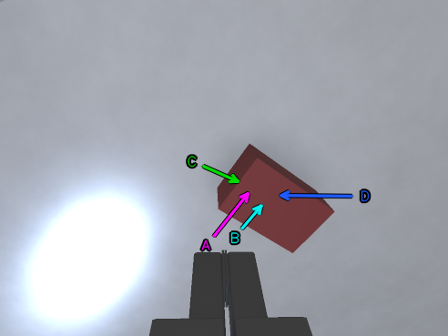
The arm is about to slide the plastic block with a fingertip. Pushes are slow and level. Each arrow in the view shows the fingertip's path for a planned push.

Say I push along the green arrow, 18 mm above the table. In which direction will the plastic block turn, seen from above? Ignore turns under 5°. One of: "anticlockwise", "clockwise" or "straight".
straight

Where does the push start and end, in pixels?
From [203, 166] to [237, 181]
